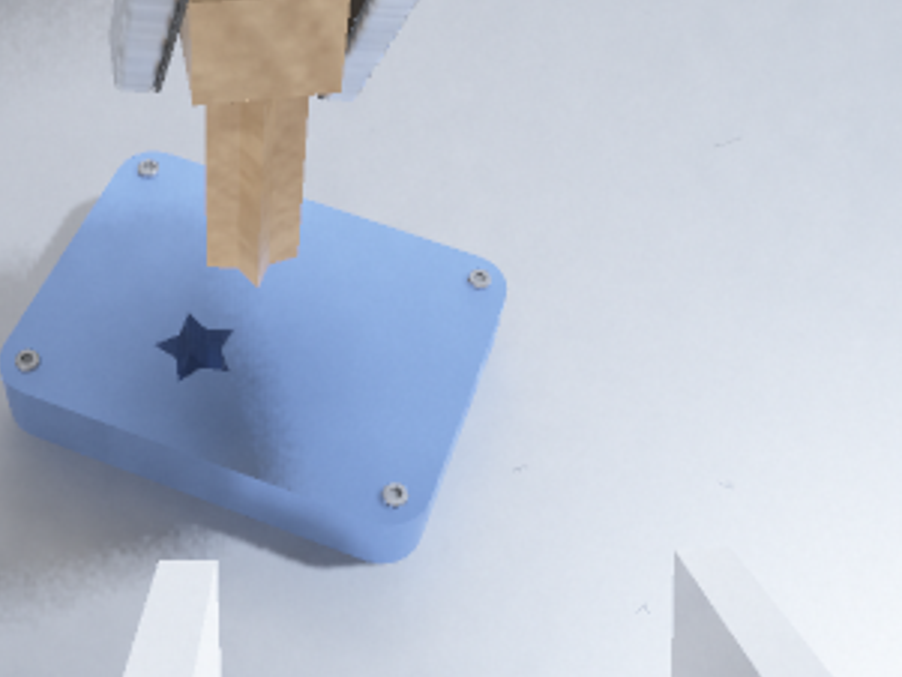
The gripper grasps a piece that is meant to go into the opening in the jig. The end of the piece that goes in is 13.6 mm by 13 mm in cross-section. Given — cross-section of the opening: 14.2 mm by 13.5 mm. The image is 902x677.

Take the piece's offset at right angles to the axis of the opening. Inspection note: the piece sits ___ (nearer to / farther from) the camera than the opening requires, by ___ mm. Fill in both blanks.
Nearer to, 5.6 mm
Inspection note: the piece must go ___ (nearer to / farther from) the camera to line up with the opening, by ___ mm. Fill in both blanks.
Farther from, 5.6 mm
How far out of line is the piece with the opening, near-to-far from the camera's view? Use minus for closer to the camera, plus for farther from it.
-5.6 mm
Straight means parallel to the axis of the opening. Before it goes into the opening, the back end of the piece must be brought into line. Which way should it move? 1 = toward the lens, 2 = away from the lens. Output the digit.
1
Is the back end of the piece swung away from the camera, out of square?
Yes
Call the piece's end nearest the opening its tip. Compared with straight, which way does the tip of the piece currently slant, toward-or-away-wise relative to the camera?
Toward the camera
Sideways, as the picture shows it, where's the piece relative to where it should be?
Too far right
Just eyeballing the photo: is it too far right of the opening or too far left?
It's too far right.
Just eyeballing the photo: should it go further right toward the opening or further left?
It should go further left.
